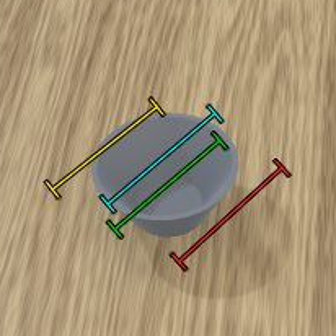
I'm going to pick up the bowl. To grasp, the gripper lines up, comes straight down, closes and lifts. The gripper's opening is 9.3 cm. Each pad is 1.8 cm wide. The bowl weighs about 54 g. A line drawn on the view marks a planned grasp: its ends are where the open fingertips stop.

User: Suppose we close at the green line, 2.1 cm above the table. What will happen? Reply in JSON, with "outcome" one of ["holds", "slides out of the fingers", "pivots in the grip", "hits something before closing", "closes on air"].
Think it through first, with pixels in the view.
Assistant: Open fingertips: [114, 229] and [219, 140]
Way in: clear.
The fingers overlap it by 1.8 cm from their tips.
Width at the pads: 8.5 cm
Once gripped, the pads press on it head-on.
Weight: about 54 g
Center of mass: [167, 187], 0.1 cm horizontally from the middle of where it's gripped
The pads can hold that.
Answer: {"outcome": "holds"}
